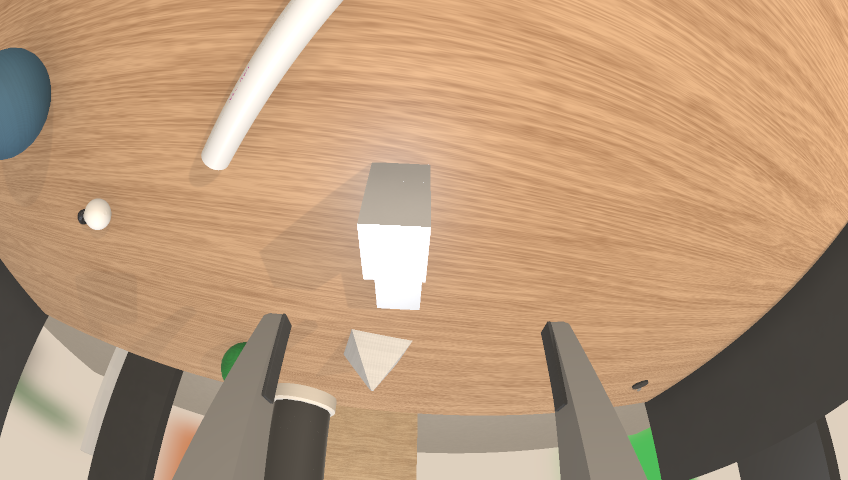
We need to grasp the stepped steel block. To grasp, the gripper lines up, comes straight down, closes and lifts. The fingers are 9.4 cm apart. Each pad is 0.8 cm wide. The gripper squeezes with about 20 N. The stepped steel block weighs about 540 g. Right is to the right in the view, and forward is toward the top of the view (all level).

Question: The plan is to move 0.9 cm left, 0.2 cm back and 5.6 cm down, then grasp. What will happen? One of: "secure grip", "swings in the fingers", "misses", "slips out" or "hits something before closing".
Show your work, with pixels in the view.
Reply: Open fingertips: (303, 222) and (498, 227)
Their height above the table: 2.0 cm
Way in: clear.
The fingers overlap it by 2.4 cm from their tips.
Width at the pads: 2.8 cm
Once gripped, the pads press on it head-on.
Weight: about 540 g
Center of mass: (398, 242), 1.6 cm horizontally from the middle of where it's gripped
The pads can hold that.
Answer: secure grip
